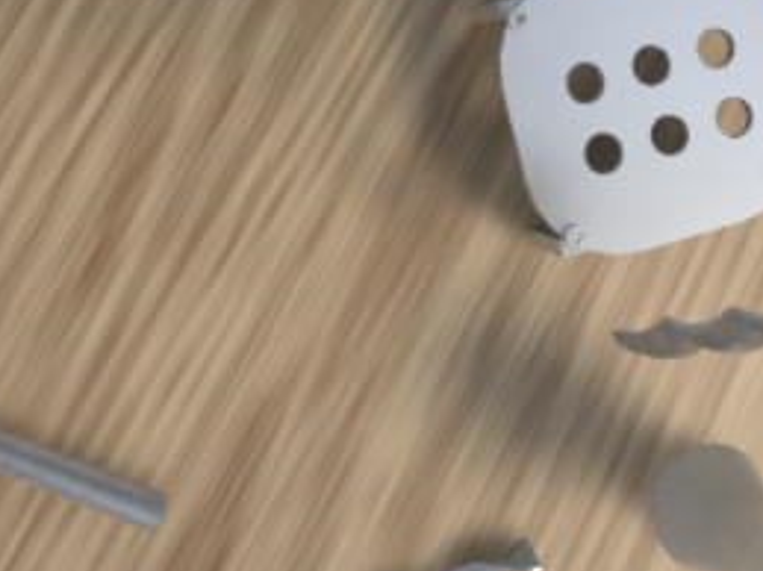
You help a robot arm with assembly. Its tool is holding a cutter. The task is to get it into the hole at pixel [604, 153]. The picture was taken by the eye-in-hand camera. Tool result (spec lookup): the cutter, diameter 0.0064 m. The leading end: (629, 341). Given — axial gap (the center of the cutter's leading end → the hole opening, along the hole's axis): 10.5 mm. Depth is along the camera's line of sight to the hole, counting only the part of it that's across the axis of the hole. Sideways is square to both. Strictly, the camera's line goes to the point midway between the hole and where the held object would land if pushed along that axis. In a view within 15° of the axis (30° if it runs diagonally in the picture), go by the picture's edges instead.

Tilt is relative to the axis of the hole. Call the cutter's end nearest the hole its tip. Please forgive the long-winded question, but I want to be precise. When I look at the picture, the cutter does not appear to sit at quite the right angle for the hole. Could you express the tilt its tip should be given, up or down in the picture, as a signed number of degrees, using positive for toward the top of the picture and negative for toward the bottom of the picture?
+18°
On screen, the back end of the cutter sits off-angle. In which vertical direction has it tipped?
Up
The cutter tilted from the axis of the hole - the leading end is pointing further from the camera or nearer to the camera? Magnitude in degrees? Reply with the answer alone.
4° nearer
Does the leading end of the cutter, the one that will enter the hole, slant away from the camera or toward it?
toward
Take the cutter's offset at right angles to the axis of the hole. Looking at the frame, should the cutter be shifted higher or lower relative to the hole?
Higher
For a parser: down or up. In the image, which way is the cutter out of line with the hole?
down
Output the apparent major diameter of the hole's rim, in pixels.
40
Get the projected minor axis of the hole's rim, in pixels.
37
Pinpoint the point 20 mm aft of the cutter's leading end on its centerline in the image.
(706, 332)
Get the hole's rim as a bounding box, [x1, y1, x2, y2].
[585, 133, 622, 173]
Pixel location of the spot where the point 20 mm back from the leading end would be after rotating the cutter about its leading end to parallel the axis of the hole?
(689, 373)
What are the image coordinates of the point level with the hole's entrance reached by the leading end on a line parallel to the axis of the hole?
(603, 327)
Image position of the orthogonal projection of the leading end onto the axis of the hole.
(630, 158)
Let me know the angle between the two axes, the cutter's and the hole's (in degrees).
18
